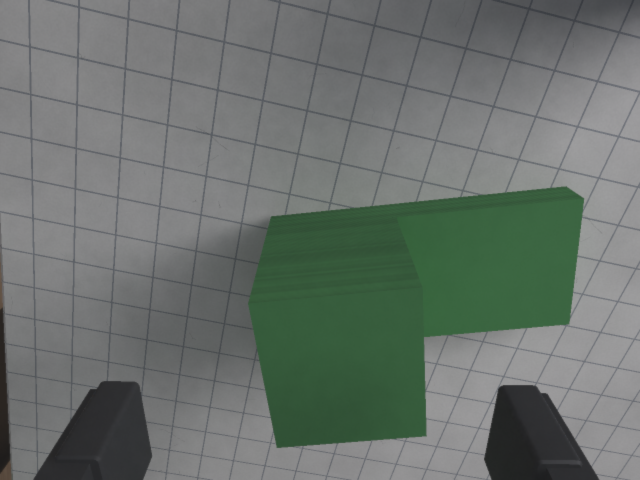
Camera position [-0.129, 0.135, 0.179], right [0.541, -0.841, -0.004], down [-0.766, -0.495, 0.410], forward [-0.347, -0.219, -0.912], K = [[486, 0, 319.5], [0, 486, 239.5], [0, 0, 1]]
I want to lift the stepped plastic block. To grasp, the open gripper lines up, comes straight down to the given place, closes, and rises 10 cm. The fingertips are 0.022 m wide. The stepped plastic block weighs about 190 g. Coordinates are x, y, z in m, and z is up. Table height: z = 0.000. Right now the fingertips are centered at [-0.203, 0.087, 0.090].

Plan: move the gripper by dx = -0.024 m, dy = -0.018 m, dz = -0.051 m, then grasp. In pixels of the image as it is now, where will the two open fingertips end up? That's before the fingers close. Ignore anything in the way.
[209, 378] and [438, 380]

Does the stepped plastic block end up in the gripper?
Yes.
